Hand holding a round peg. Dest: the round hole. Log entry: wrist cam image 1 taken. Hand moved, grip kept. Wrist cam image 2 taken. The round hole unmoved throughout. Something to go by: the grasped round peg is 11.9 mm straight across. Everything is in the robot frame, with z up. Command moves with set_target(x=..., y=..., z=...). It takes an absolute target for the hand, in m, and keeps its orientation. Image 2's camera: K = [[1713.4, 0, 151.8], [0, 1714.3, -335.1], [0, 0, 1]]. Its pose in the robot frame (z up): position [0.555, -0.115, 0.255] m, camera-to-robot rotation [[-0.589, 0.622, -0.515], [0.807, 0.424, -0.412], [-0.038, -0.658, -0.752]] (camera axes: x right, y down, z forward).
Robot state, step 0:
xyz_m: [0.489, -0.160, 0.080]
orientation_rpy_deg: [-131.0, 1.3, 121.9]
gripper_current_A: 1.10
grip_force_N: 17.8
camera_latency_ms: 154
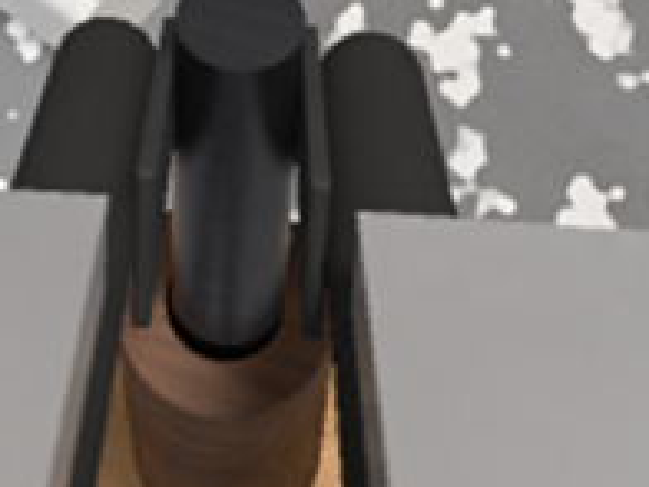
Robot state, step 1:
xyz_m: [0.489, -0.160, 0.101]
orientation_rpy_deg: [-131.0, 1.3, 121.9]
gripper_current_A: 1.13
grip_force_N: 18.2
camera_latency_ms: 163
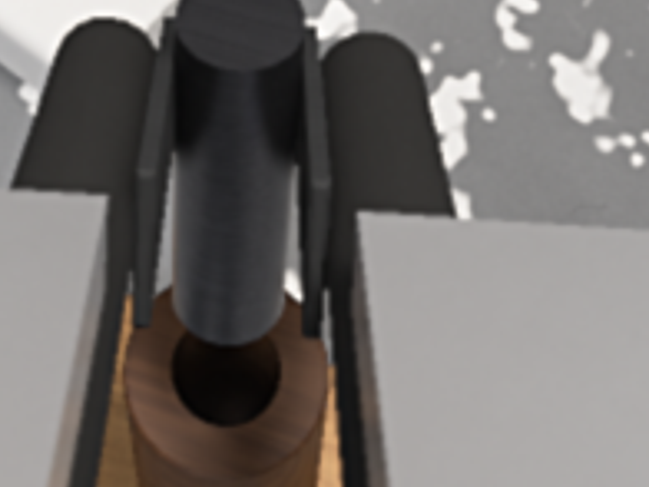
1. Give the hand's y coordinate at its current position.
-0.160 m

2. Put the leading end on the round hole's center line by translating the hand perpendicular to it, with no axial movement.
set_target(x=0.489, y=-0.160, z=0.101)

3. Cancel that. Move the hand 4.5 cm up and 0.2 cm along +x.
set_target(x=0.491, y=-0.160, z=0.146)

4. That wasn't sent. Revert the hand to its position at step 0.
set_target(x=0.489, y=-0.160, z=0.080)
